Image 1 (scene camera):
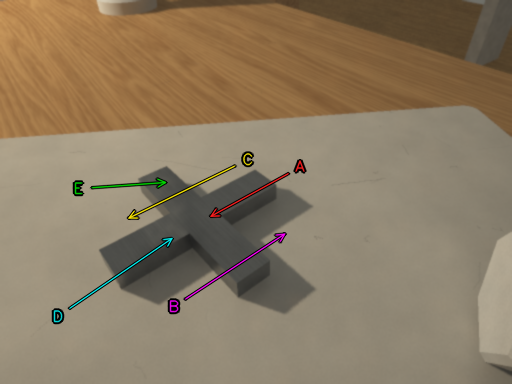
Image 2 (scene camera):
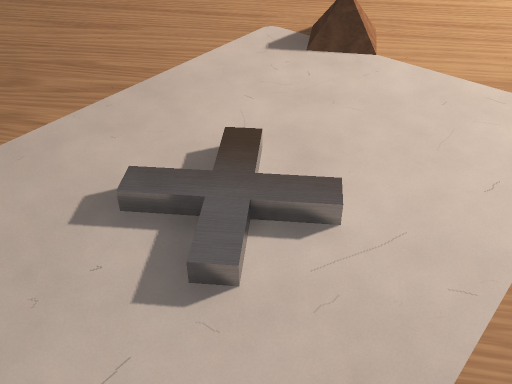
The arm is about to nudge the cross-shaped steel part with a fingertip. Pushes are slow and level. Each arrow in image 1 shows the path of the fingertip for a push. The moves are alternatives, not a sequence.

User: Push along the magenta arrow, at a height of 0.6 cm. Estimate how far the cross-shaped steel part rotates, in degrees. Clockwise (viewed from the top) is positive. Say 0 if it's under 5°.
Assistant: -43

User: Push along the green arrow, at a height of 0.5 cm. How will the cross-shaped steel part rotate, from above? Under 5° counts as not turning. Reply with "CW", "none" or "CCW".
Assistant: CW
